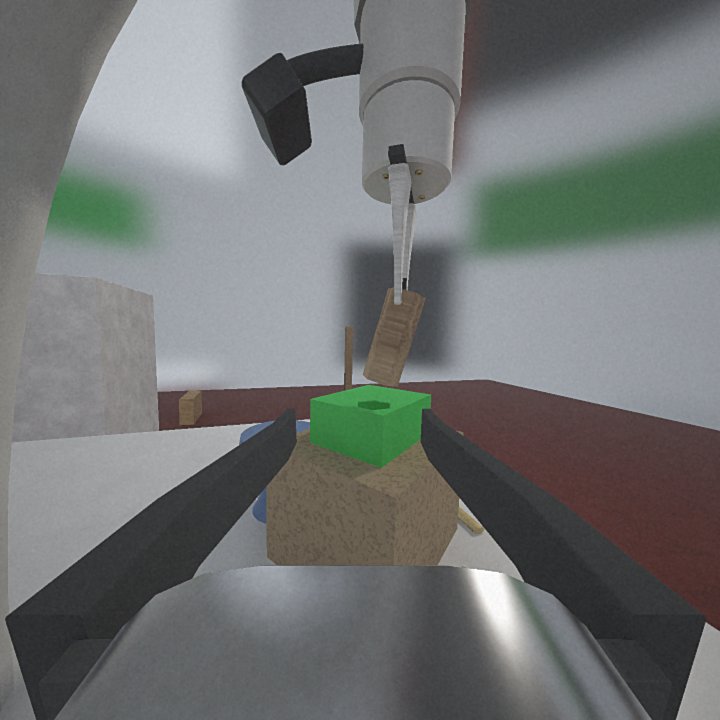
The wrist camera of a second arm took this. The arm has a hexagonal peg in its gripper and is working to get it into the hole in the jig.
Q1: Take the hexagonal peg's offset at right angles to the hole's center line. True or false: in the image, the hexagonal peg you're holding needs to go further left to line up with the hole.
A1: True
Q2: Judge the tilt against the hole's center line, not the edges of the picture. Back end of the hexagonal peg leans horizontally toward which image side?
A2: Right
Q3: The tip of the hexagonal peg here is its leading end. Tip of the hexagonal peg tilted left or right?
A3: Left
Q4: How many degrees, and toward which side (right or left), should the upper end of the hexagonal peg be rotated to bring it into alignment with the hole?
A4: 15° to the left
